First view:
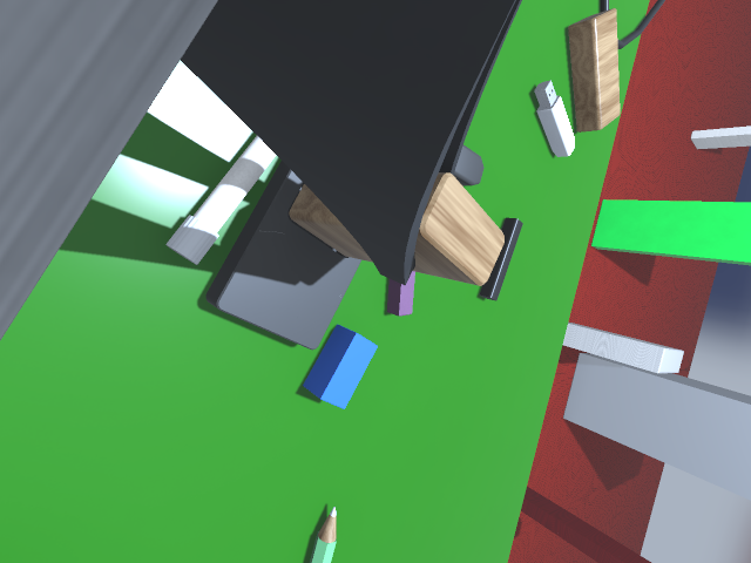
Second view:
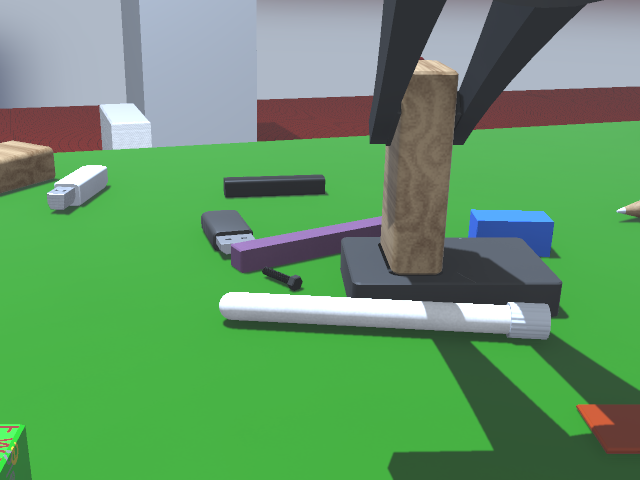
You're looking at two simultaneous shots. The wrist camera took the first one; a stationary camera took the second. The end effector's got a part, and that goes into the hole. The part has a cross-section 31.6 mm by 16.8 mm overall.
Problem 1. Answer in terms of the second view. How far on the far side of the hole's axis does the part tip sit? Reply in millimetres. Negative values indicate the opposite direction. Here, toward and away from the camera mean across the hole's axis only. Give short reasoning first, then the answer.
The second view: leading end at (409, 258), hole at (408, 257)
The first view: leading end at (329, 219), hole at (330, 219)
Let g be the gap along the axis, d the offset away from the second view's camera, and s the offset to the right in the second view
s ≈ 0.2 mm
In the second view it looks 0.0 mm out along the axis: 0.94 g + 0.35 d = 0.0
In the first view it looks -0.2 mm across the axis (down is positive): 0.61 d + 0.79 s = -0.2
Solving: g = 0.2 mm, d = -0.6 mm
So: -0.6
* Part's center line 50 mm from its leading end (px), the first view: (425, 229)
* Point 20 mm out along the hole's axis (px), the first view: (362, 223)
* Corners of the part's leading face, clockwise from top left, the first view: (308, 178), (364, 223), (347, 255), (288, 215)
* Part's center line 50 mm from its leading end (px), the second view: (419, 112)
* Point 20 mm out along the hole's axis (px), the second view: (412, 202)
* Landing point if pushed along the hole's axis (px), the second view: (409, 258)
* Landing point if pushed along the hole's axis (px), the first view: (328, 219)
